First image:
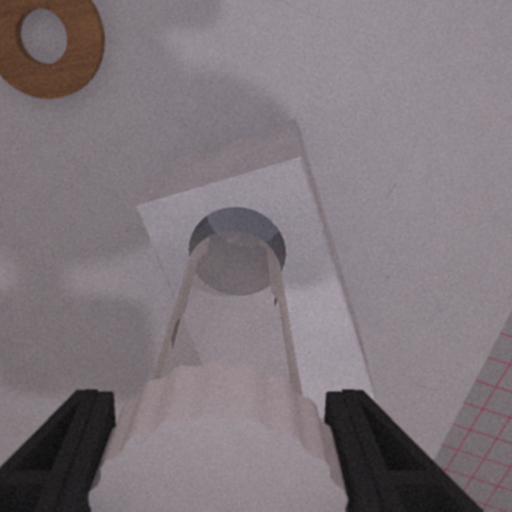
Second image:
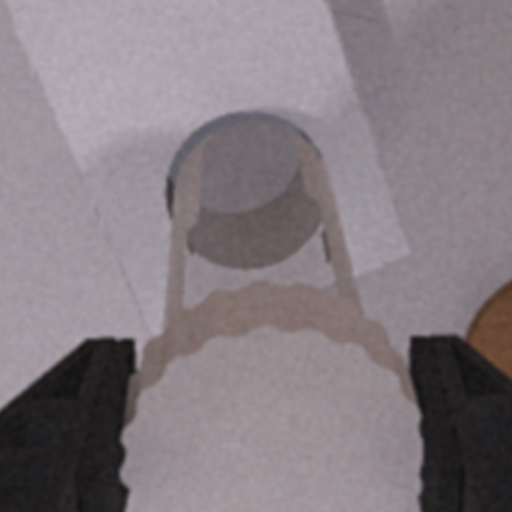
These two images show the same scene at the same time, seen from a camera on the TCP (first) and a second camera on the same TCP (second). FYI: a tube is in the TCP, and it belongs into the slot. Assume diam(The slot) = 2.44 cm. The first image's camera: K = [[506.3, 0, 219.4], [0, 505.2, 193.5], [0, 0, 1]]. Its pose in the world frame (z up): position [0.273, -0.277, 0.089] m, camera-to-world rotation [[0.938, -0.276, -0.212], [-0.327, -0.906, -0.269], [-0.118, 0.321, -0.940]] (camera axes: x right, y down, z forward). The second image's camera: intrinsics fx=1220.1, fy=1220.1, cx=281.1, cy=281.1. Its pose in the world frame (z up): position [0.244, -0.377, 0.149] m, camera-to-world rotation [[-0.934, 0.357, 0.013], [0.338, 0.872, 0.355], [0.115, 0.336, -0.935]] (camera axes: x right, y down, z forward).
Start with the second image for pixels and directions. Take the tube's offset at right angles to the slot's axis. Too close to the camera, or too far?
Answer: Too close.
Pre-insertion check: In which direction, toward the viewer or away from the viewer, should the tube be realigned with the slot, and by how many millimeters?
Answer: Away from the viewer, 1.6 mm
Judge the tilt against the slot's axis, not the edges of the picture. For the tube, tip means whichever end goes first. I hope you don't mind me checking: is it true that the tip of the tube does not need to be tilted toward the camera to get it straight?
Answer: Yes
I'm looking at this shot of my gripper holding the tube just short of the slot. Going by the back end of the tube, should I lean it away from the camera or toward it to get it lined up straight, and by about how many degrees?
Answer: Toward the camera, 3.7°
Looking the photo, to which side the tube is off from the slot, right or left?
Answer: Right
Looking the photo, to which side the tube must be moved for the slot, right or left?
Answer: Left
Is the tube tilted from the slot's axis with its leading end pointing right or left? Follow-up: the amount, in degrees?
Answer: 5.2 degrees right
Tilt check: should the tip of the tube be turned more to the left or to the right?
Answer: left
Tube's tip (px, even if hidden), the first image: [233, 274]
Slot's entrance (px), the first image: [236, 252]
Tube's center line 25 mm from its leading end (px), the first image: [230, 326]
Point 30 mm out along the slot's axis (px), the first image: [223, 318]
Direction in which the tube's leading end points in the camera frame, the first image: [0.05, -0.24, 0.97]
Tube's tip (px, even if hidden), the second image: [253, 195]
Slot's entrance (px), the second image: [247, 192]
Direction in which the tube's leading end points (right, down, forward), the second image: [-0.05, -0.42, 0.91]
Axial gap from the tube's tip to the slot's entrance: 8.3 mm
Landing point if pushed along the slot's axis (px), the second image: [248, 180]
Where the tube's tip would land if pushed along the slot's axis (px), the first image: [236, 258]
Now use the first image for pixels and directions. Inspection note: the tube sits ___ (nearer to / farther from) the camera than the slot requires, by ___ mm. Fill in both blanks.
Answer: Farther from, 1.7 mm
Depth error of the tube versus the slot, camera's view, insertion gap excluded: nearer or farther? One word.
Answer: farther
